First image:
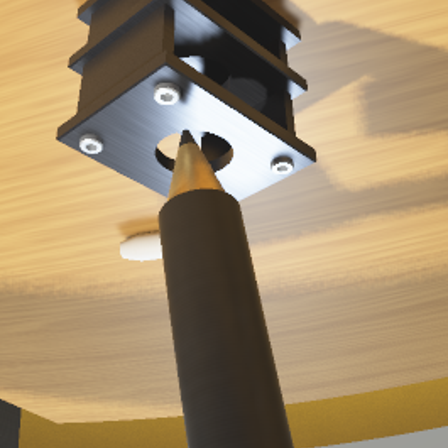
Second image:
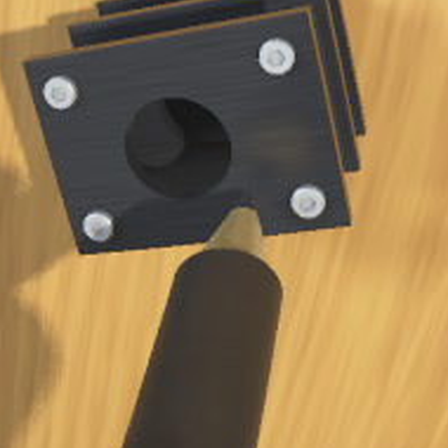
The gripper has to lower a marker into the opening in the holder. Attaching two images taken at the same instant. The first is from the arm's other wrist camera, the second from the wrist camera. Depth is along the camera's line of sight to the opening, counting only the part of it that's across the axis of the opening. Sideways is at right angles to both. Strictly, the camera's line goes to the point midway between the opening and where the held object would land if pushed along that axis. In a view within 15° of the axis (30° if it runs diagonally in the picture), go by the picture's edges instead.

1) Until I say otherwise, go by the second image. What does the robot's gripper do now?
Tilt the marker's rear end 7 degrees to the left and 8 degrees toward the viewer, pivoting on its leading end. Move the marker 12.8 mm to the left. Then guide it straight in.
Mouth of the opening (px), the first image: [194, 154]
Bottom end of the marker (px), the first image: [185, 131]
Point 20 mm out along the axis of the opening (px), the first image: [194, 237]
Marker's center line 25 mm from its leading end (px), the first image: [202, 235]
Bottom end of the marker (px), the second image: [248, 198]
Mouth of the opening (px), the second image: [177, 149]
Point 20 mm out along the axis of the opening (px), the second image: [141, 207]
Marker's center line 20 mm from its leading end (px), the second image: [228, 287]
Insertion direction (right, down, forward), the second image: [0.29, -0.28, 0.91]
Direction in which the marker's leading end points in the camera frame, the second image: [0.24, -0.45, 0.86]
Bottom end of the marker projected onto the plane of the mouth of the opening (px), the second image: [252, 187]
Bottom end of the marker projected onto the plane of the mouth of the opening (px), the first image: [186, 117]
